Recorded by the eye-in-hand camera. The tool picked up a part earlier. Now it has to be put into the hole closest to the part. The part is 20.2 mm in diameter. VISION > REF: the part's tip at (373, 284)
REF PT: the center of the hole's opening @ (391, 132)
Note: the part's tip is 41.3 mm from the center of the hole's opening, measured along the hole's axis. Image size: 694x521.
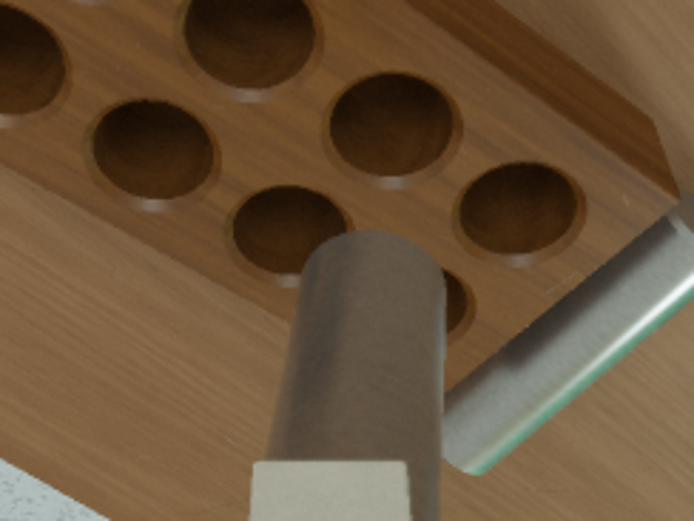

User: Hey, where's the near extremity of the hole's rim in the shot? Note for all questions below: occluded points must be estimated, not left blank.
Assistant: (390, 78)

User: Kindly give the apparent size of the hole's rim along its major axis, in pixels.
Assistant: 125 px

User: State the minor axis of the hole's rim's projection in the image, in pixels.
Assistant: 103 px

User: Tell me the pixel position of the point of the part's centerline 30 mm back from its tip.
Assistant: (355, 437)

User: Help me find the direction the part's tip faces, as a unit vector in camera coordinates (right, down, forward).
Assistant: [0.10, -0.57, 0.81]

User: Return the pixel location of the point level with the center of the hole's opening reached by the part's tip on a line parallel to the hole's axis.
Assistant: (369, 117)

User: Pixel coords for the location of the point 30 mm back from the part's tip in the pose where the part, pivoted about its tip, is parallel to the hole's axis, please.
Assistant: (376, 453)

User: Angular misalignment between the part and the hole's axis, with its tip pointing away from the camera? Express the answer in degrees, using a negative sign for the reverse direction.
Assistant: 5.3

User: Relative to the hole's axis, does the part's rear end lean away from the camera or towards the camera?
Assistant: Towards

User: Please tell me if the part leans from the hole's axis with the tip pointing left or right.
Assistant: Right

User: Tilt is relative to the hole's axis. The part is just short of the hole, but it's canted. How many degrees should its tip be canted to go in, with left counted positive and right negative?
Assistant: +4.5°

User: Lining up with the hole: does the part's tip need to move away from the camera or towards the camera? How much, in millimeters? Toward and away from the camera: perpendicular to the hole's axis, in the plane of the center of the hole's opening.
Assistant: Away, 3.1 mm

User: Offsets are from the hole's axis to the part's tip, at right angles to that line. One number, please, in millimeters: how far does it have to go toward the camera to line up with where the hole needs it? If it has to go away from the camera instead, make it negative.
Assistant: -3.1 mm
